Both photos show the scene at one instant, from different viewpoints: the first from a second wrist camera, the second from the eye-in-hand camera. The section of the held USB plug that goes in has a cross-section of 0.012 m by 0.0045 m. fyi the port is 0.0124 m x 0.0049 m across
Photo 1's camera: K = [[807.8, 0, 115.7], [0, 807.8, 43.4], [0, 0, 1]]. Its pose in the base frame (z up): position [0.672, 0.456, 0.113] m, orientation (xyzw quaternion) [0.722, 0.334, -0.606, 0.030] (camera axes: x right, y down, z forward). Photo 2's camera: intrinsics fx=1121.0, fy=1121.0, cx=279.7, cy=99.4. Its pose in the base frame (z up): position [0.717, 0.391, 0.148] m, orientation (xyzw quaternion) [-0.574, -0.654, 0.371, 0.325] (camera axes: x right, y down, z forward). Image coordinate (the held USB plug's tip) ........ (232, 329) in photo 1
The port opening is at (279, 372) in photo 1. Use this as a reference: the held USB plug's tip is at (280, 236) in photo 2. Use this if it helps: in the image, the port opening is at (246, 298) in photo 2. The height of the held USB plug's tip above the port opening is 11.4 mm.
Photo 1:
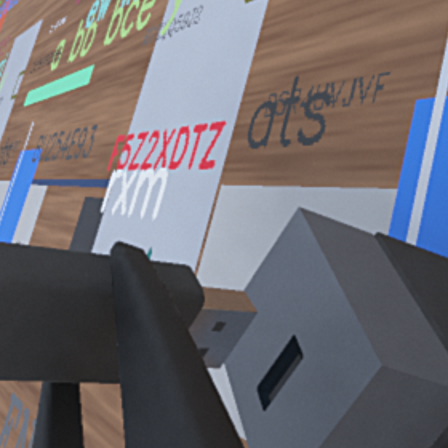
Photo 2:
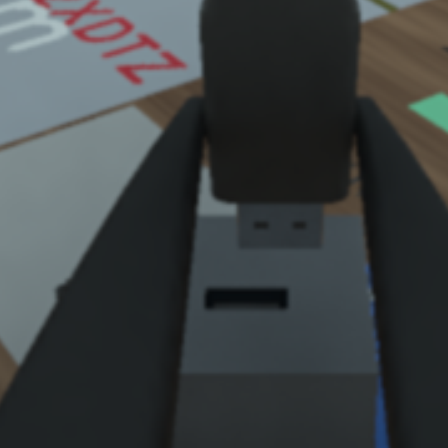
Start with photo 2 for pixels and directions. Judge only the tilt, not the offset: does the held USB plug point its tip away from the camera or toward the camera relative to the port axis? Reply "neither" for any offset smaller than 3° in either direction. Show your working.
Tip at (280, 236)
30 mm back along its center line: (280, 91)
If it were straight, that would be at (280, 52)
The difference has a component of 31.6 px toward the camera
At about 3.89 px/mm, that's 31.6 / 3.89 = 8.1 mm
Its back end leans asin(8.1 / 30) = 16° that way, so its tip points away from the camera
=> Away

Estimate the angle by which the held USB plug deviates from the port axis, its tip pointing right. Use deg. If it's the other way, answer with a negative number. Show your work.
Tip at (280, 236)
30 mm back along its center line: (280, 91)
If it were straight, that would be at (280, 52)
The difference has a component of 1.7 px left
At about 7.91 px/mm, that's 1.7 / 7.91 = 0.2 mm
Its back end leans asin(0.2 / 30) = 0° that way
=> 0

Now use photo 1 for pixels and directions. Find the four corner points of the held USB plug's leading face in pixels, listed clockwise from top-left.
(245, 290), (259, 312), (220, 369), (207, 346)

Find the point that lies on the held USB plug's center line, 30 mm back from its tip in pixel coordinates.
(61, 317)

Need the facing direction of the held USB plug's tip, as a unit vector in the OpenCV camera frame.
[0.83, 0.23, 0.50]

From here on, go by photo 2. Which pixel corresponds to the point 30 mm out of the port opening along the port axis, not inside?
(242, 127)

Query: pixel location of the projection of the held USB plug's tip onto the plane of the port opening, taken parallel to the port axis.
(280, 297)

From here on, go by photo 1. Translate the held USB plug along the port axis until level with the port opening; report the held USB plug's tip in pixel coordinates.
(295, 349)

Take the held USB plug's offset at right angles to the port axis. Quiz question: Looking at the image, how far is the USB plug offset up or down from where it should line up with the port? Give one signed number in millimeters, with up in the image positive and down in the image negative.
+4.1 mm

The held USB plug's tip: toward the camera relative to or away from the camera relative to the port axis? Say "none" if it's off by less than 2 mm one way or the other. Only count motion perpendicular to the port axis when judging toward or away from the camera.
Toward

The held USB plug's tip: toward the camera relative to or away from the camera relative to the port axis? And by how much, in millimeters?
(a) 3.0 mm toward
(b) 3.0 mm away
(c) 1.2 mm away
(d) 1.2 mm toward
a
